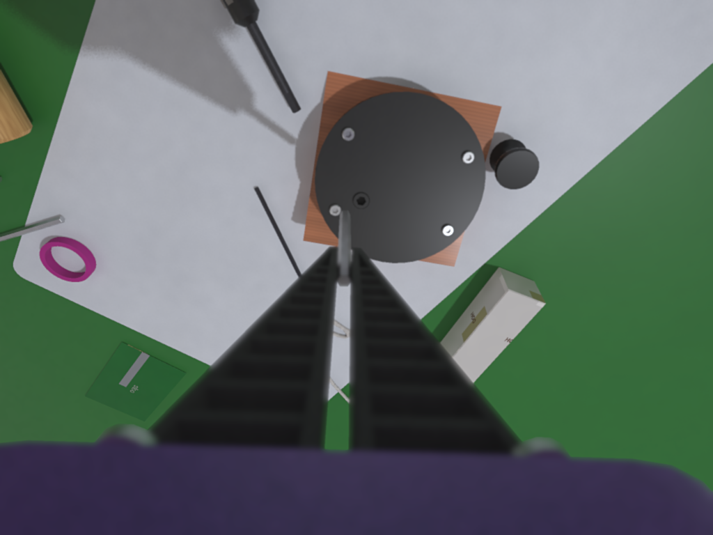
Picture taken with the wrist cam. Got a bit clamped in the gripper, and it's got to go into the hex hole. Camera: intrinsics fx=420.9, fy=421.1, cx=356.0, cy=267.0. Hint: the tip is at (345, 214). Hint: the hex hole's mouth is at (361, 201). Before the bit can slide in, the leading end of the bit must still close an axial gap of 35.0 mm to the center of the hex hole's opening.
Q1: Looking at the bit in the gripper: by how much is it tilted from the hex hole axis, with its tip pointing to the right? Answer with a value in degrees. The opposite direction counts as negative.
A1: -1
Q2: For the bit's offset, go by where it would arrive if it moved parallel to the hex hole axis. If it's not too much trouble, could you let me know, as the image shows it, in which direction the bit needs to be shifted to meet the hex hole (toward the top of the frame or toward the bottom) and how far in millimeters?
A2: Toward the bottom of the frame, 2.5 mm
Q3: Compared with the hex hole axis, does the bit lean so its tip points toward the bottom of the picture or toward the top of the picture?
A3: up
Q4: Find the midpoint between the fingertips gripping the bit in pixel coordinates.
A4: (344, 263)
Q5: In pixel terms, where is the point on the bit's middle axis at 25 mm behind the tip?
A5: (344, 234)
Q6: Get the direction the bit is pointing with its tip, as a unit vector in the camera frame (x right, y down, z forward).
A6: [-0.02, -0.42, 0.91]
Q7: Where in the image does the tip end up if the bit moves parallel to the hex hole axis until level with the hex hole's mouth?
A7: (346, 196)
